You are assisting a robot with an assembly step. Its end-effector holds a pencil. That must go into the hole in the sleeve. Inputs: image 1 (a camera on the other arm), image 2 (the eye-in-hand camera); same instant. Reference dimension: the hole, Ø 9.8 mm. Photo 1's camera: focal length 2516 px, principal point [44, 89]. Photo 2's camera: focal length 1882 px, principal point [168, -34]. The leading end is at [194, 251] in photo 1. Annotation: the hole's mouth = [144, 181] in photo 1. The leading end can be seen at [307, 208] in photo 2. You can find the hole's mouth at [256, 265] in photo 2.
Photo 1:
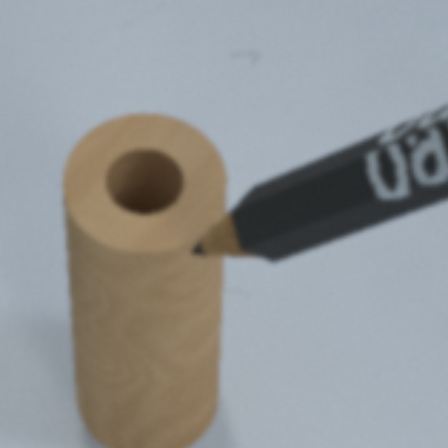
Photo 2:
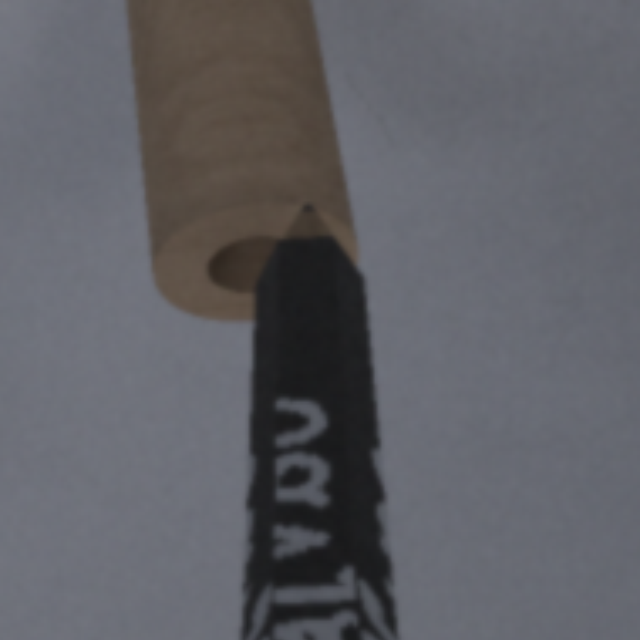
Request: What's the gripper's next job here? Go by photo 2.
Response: Swing the pencil's rear end 4 degrees to the right and 33 degrees further from the camera, pivoting on its leading end. Shift the pencil 5.7 mm to the left and 11.5 mm further from the camera. Then slide it straight in.
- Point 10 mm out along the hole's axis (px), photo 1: [144, 138]
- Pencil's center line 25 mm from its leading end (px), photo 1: [303, 208]
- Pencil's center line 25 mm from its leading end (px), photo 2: [311, 327]
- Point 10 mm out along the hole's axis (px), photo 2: [268, 353]
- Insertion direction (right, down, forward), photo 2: [-0.09, -0.73, 0.68]
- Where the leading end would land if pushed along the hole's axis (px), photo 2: [304, 188]
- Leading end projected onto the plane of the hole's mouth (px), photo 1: [194, 261]
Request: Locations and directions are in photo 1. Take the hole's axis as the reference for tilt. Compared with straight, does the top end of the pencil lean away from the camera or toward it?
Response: toward
